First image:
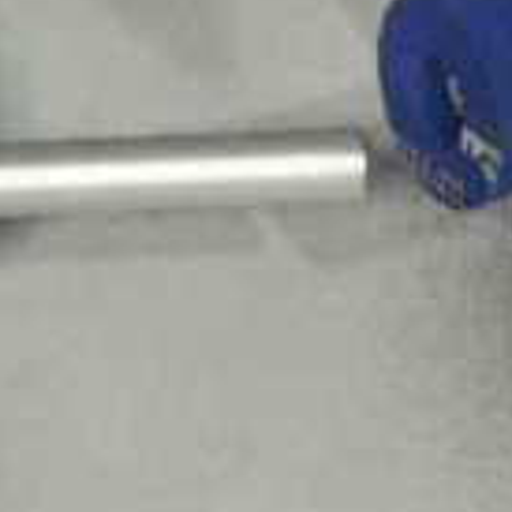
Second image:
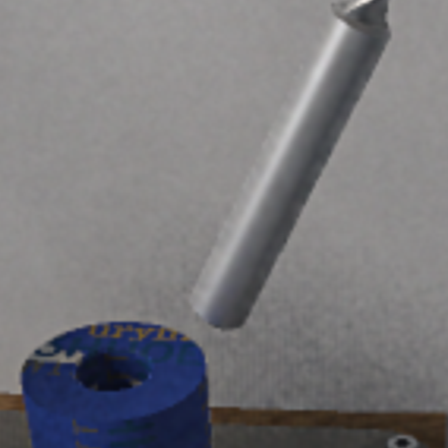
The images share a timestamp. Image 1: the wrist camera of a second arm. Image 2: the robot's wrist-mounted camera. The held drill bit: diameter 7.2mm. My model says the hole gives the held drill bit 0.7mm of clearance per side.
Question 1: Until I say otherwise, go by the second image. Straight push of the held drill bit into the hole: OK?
Not yet. Tilt the held drill bit's tail end 25 degrees left and 8 degrees away from the camera, pivoting on its leading end. Move the held drill bit 12.5 mm left and 8.0 mm toward the camera. Then guide it straight in.
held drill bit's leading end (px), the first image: (369, 163)
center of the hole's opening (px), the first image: (436, 100)
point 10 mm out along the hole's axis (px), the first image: (343, 127)
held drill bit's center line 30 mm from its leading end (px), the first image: (64, 176)
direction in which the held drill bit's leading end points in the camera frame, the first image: [1.00, -0.04, 0.04]
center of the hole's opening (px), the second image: (112, 368)
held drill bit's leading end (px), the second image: (215, 313)
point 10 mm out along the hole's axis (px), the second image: (103, 291)
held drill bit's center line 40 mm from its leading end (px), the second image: (359, 25)
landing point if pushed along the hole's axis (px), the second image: (216, 323)
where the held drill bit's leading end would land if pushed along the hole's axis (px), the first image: (381, 159)
